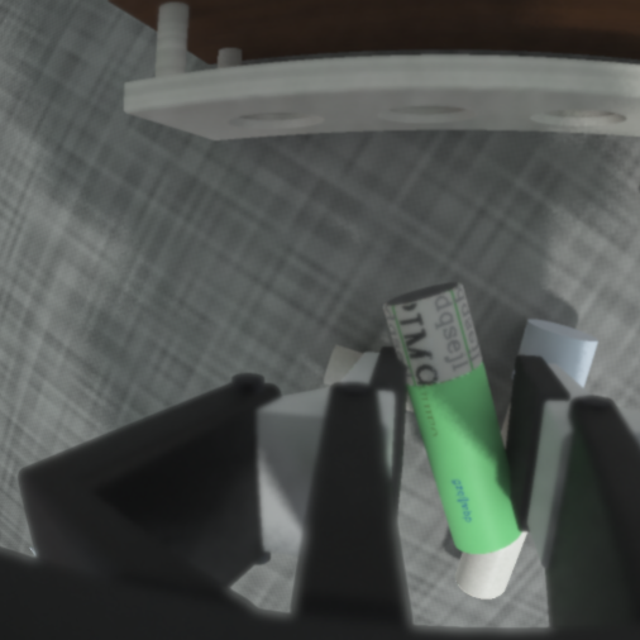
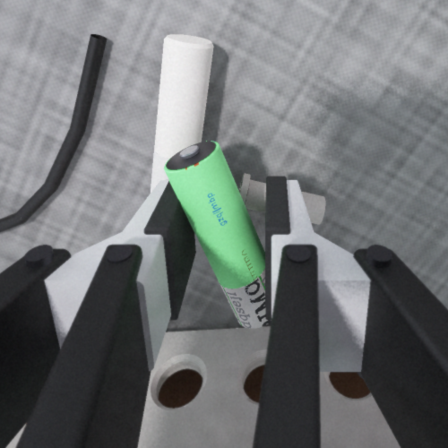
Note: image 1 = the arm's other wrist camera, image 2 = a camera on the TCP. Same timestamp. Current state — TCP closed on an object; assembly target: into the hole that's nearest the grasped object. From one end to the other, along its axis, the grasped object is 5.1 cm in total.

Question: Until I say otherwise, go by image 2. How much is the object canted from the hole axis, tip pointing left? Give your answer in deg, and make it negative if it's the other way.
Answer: -14.8
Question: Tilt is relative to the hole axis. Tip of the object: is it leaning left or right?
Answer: Right.
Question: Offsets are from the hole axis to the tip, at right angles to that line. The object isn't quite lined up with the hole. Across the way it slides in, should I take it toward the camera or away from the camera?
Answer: away
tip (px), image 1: (421, 293)
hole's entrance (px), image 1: (427, 115)
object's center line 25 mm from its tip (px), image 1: (458, 423)
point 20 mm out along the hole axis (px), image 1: (428, 226)
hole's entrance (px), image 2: (265, 375)
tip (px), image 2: (260, 306)
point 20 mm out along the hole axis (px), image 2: (259, 327)
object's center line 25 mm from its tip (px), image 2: (228, 236)
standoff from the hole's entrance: 32 mm
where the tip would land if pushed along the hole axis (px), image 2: (268, 386)
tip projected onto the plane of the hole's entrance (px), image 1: (420, 111)
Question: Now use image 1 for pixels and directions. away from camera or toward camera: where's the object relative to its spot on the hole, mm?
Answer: toward camera, 3 mm
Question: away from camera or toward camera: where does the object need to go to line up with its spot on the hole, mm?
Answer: away from camera, 3 mm
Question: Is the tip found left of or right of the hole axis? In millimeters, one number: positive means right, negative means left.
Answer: -1
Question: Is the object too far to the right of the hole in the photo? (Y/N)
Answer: N
